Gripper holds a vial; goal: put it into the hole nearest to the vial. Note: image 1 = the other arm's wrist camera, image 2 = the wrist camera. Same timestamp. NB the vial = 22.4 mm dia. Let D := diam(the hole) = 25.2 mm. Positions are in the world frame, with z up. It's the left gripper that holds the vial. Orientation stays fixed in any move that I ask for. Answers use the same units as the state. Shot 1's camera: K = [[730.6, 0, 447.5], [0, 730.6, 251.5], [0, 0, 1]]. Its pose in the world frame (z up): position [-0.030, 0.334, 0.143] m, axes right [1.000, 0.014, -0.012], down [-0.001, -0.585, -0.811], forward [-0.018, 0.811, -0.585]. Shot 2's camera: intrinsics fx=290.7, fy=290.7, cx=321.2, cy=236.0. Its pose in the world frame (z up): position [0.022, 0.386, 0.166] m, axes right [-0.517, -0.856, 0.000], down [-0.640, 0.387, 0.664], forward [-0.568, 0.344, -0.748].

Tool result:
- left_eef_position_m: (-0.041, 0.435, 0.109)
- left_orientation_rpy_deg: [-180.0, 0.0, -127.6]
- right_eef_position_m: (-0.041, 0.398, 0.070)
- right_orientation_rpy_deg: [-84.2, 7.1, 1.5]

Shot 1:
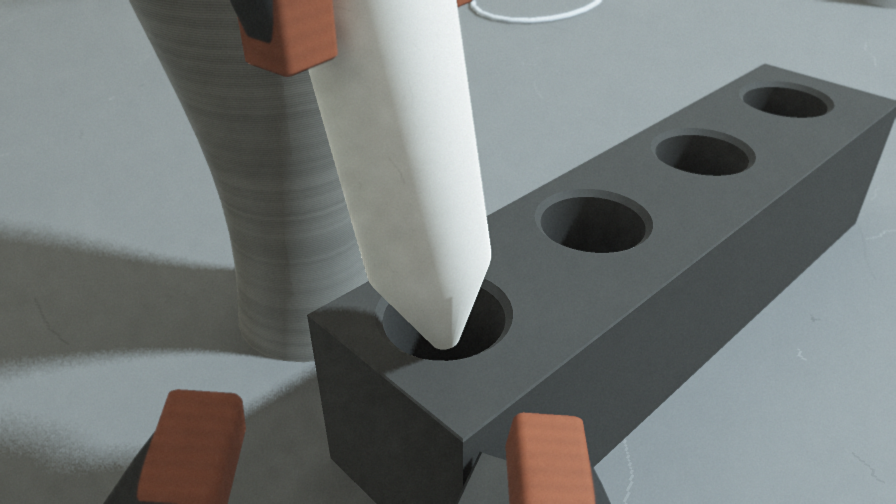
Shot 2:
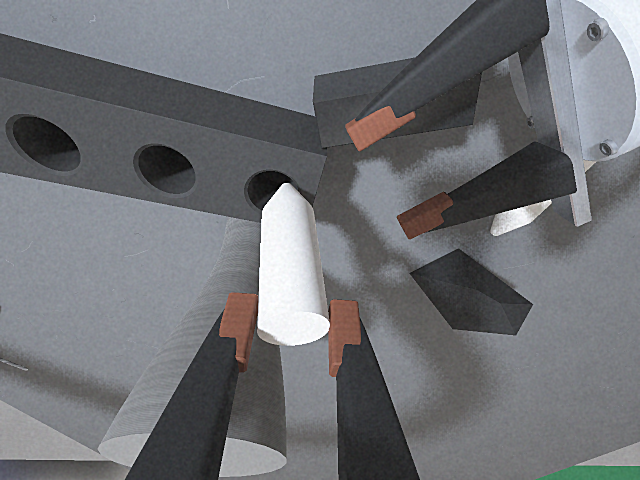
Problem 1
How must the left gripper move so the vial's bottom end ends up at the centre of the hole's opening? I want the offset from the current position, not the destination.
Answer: (0.000, 0.009, -0.001)

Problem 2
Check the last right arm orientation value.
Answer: [-84.2, 7.1, 1.5]
